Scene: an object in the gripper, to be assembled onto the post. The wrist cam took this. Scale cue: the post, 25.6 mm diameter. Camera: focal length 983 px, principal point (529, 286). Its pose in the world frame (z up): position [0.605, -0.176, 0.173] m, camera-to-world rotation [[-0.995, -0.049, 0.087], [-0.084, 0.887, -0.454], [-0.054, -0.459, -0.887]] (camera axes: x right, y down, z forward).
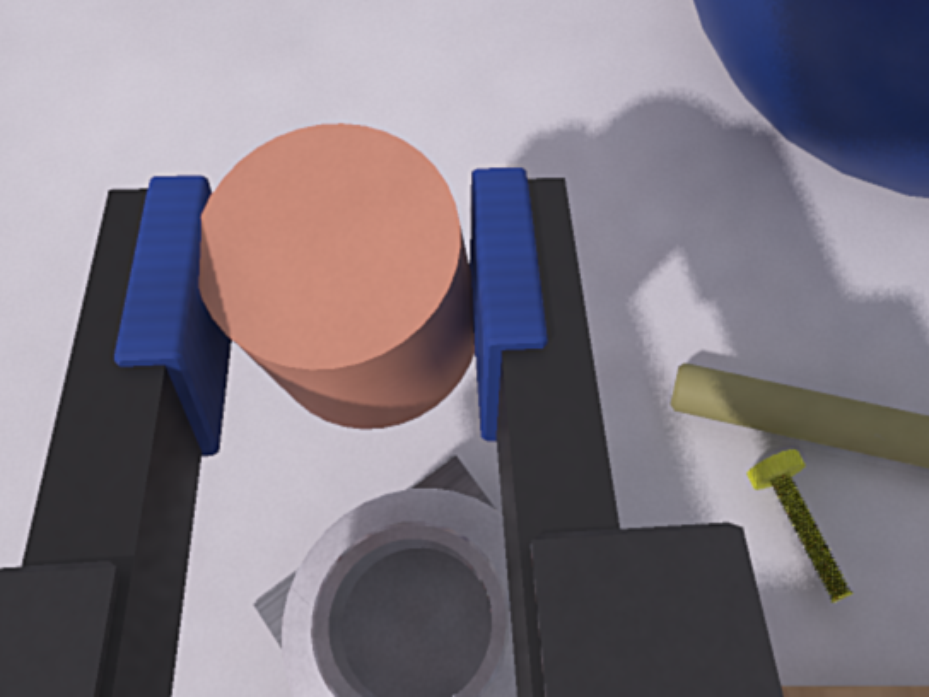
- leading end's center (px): (374, 325)
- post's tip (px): (410, 622)
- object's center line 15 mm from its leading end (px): (353, 287)
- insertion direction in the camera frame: [-0.03, 0.35, 0.93]
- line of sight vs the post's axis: 5 degrees
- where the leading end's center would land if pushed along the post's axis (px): (378, 336)

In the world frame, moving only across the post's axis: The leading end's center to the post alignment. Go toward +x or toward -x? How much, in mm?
9.1 mm -x

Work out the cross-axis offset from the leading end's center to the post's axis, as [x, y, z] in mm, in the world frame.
[-9.1, 37.6, -5.0]

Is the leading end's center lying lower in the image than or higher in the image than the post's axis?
higher

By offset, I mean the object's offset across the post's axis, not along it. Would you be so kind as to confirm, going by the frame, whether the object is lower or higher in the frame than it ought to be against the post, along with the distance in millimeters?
Higher, 38.5 mm

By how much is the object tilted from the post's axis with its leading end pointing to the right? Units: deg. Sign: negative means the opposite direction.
3

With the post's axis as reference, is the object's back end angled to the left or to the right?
left

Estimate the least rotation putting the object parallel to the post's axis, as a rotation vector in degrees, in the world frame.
[1, -3, 0]
